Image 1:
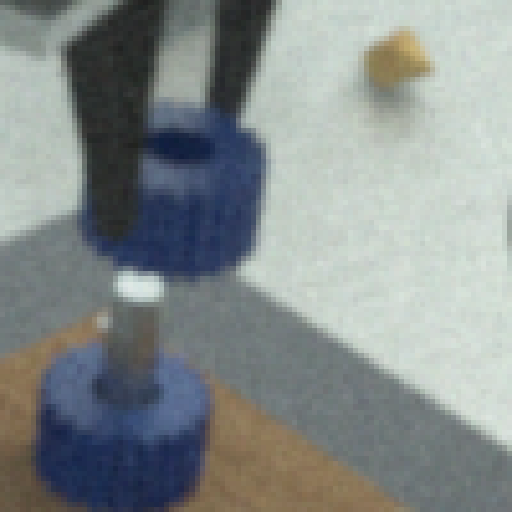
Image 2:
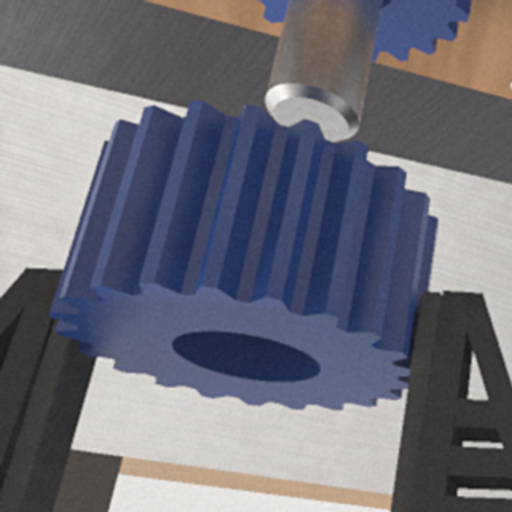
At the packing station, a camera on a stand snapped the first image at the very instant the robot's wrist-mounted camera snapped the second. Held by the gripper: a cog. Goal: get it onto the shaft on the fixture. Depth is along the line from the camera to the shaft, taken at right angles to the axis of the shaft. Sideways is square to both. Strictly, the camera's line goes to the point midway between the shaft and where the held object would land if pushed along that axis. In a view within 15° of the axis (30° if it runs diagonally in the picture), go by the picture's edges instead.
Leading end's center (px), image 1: [167, 232]
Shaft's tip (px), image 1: [138, 286]
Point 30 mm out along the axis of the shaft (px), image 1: [157, 133]
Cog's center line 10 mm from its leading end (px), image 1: [173, 181]
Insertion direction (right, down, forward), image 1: [-0.06, 0.85, 0.53]
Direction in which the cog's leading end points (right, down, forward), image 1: [-0.06, 0.85, 0.53]
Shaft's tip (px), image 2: [311, 120]
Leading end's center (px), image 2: [282, 202]
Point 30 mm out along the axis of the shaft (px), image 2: [256, 379]
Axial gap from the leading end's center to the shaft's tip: 13 mm
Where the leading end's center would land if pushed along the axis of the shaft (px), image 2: [306, 95]
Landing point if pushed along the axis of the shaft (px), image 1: [158, 297]

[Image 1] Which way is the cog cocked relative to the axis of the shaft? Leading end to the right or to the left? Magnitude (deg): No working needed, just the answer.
0°

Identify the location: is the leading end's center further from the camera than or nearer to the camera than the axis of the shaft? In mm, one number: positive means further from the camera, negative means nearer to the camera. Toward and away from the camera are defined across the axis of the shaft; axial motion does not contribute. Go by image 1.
-2

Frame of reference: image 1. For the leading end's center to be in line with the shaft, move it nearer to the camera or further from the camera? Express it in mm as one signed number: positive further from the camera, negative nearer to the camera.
2

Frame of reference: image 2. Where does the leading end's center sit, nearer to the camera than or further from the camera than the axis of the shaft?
Nearer

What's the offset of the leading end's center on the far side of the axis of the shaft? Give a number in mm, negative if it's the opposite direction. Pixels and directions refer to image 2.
-4
